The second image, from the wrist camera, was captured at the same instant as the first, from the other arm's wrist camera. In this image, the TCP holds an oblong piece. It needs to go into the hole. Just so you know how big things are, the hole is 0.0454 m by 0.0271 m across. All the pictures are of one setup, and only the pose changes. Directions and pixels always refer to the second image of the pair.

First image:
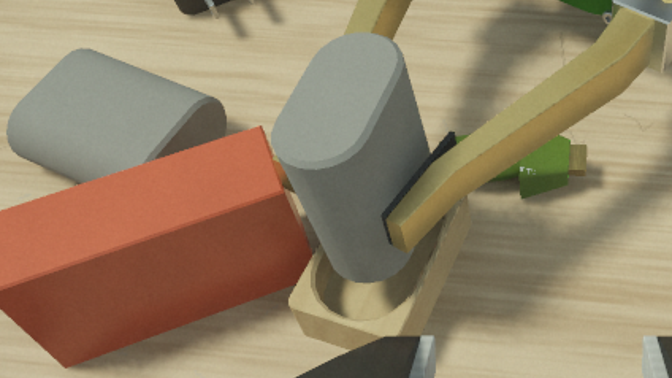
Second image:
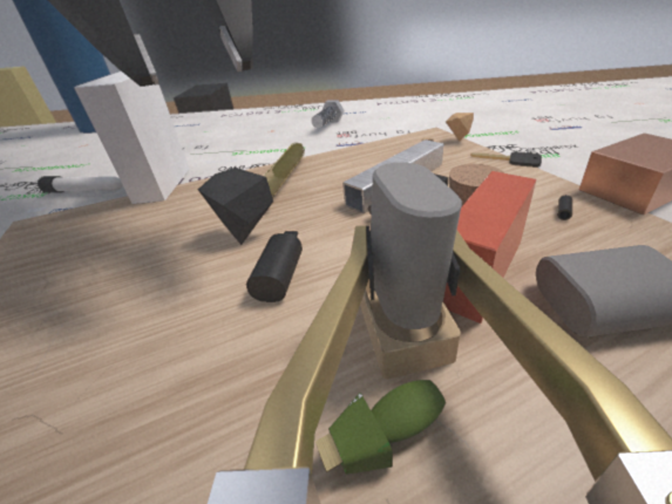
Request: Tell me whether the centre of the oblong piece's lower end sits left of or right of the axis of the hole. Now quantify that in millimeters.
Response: right, 0.3 mm

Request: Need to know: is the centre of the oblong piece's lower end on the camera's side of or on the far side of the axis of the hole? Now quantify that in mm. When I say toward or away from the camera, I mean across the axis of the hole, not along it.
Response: camera's side, 3.9 mm
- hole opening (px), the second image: (401,297)

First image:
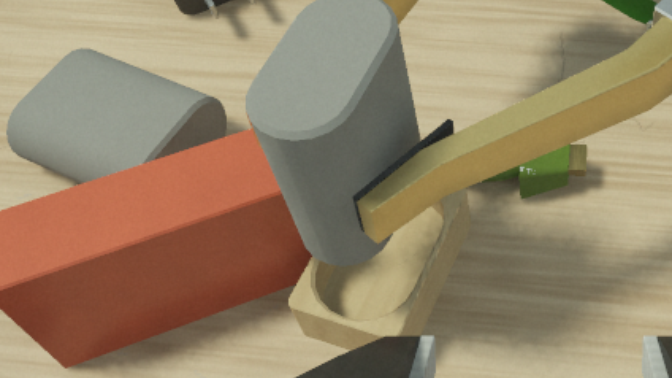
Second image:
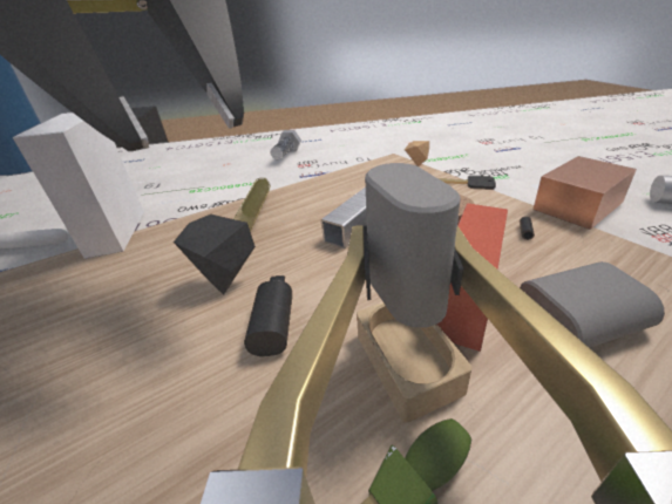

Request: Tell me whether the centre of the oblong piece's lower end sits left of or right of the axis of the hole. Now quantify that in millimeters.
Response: left, 2.1 mm

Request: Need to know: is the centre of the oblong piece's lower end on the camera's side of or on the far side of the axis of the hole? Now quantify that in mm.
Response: far side, 1.1 mm
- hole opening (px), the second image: (408,337)

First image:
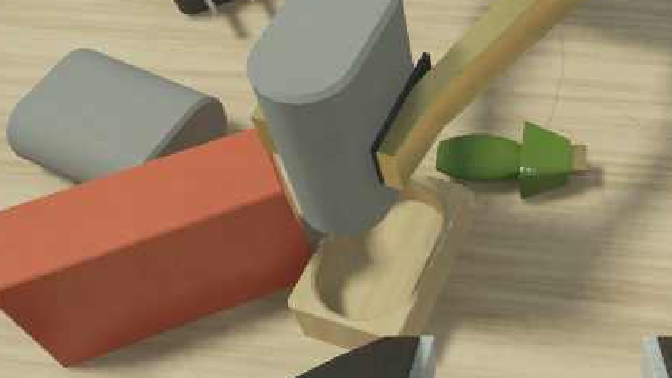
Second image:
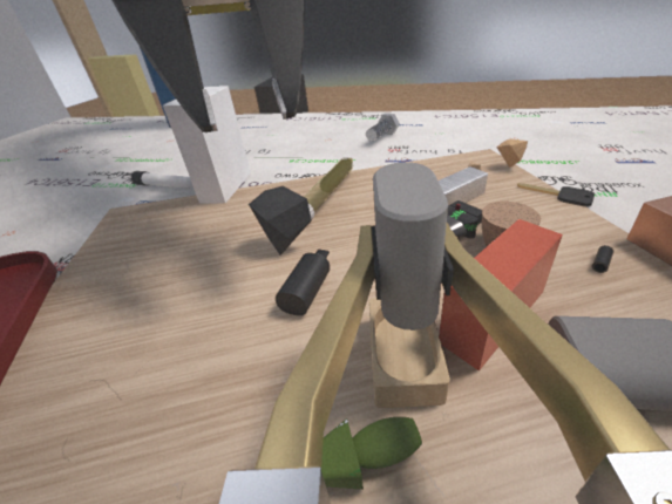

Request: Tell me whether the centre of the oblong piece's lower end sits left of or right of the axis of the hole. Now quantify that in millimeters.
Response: right, 0.4 mm

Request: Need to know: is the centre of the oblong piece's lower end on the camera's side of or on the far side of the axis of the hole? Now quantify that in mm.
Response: camera's side, 2.6 mm
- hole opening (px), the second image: (404,334)

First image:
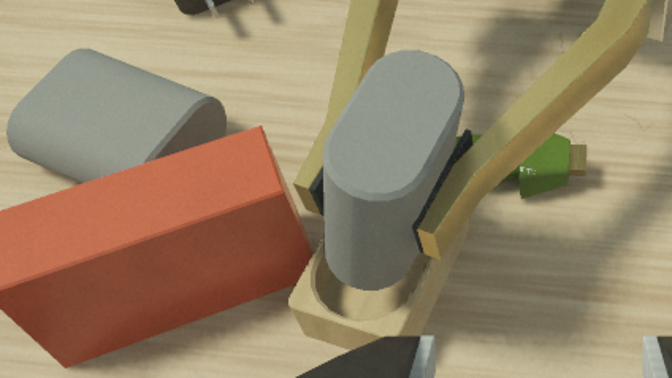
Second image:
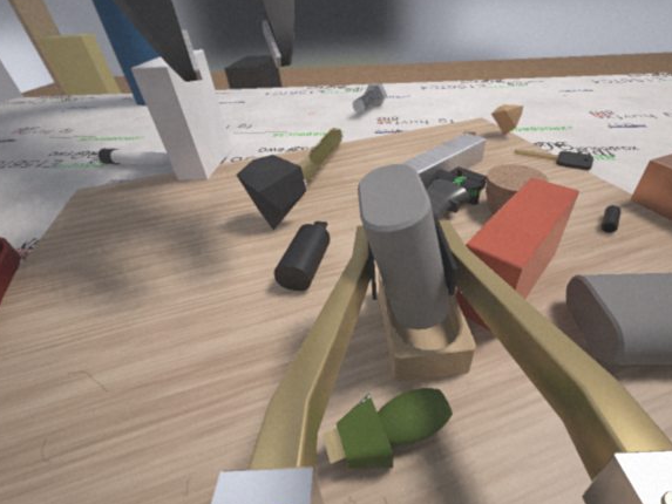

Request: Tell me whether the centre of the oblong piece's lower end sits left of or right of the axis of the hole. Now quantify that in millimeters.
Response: left, 2.1 mm

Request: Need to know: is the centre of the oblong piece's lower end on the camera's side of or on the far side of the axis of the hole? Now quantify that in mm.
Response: camera's side, 1.9 mm
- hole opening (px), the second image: (421,302)

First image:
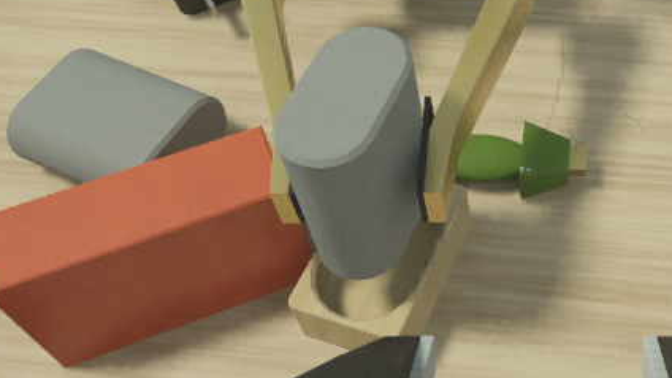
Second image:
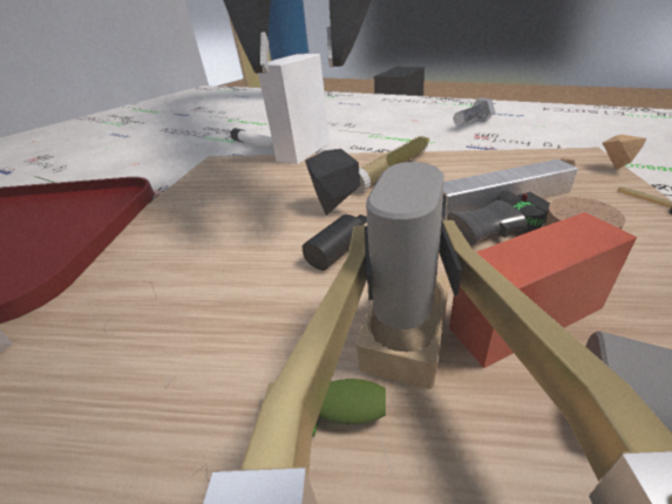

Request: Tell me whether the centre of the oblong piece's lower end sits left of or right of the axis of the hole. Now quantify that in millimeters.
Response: left, 0.4 mm

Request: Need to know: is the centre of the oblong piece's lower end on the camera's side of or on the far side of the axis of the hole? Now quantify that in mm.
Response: camera's side, 2.2 mm
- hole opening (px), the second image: (407,306)
